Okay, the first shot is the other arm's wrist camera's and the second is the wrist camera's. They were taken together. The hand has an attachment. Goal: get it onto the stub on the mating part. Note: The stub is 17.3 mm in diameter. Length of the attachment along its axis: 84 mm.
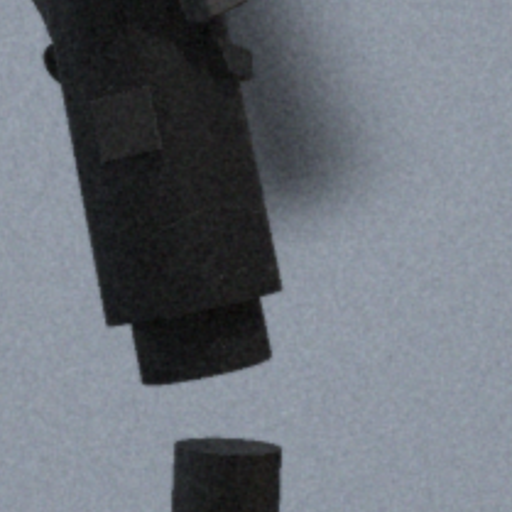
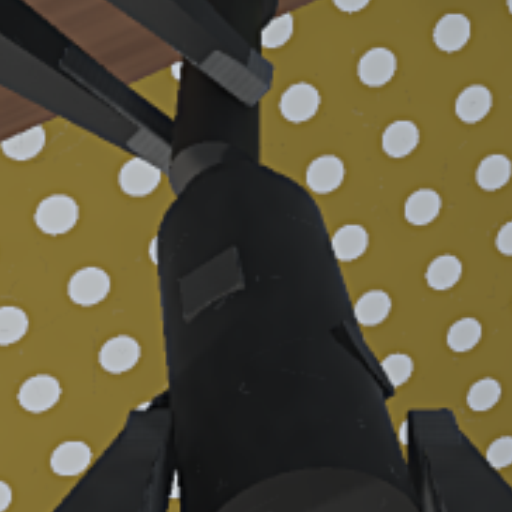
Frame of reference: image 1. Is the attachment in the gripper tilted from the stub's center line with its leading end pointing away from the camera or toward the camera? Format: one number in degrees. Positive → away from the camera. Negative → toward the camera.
1

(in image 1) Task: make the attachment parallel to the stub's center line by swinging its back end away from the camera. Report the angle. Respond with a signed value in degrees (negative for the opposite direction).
1

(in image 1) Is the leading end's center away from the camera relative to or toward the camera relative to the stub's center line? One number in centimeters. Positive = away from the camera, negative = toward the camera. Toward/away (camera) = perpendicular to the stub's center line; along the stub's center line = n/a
0.25

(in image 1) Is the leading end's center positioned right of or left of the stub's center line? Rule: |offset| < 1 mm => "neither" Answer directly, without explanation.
Left

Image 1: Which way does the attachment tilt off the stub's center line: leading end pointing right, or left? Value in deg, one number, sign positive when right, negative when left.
14

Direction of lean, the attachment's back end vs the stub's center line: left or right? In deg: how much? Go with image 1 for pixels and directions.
14° left
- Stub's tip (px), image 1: (228, 445)
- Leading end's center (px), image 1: (207, 370)
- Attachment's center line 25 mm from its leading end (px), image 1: (177, 220)
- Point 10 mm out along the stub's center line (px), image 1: (230, 382)
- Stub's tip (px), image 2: (213, 177)
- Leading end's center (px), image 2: (235, 213)
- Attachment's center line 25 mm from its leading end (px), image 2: (251, 291)
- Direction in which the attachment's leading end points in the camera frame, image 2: [-0.12, -0.31, 0.94]
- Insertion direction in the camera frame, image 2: [0.02, -0.50, 0.87]
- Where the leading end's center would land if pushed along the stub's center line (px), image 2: (236, 172)
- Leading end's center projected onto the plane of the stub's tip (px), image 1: (204, 442)

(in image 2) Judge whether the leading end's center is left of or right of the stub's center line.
Right

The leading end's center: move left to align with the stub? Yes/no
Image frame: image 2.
Yes

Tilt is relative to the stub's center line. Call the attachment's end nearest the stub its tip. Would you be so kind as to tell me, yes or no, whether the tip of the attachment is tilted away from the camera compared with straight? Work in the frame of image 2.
Yes

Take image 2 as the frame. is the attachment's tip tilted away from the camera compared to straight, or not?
yes
